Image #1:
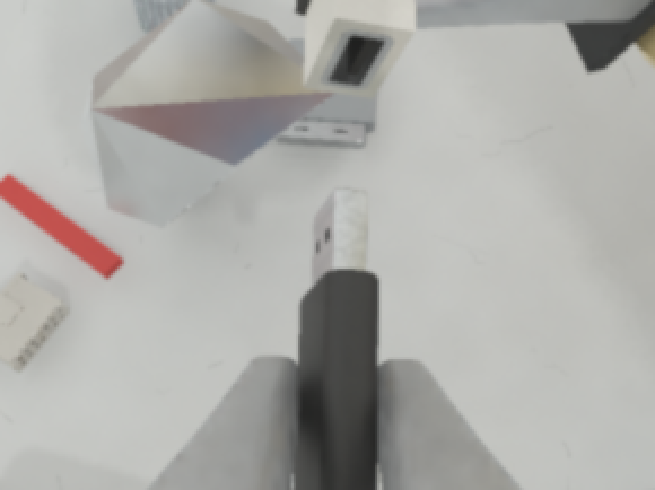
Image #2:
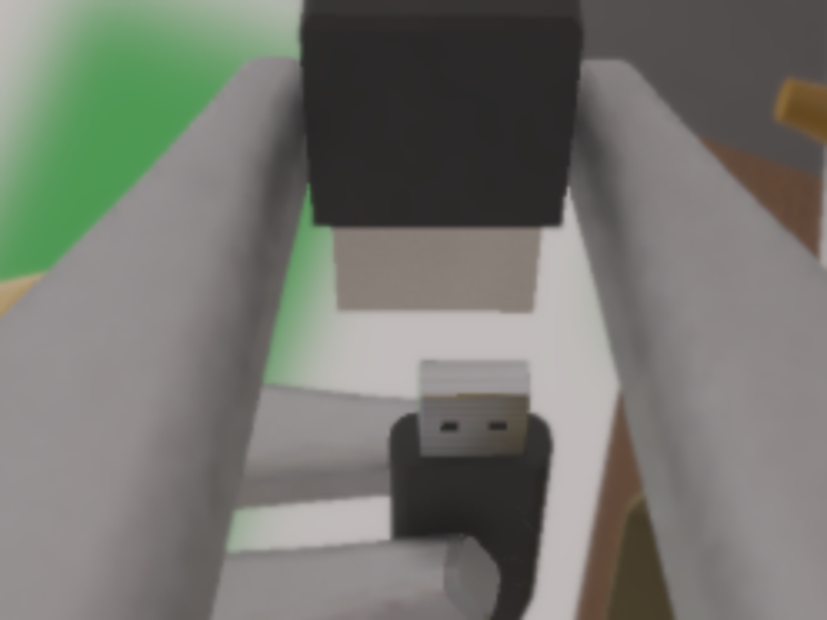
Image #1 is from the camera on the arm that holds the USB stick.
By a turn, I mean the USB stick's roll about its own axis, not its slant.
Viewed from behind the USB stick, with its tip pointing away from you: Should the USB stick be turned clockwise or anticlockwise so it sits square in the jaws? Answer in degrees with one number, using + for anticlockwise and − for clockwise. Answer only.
+15

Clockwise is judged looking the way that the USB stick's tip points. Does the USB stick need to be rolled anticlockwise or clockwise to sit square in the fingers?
Anticlockwise

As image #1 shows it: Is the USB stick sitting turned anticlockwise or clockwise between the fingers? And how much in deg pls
15° clockwise

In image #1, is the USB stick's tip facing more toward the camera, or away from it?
Away
